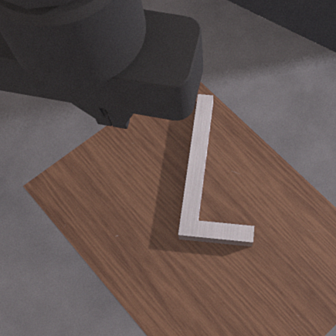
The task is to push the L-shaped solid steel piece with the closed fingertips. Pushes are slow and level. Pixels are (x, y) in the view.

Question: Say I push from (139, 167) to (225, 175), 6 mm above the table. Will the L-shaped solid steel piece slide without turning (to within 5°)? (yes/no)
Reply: no
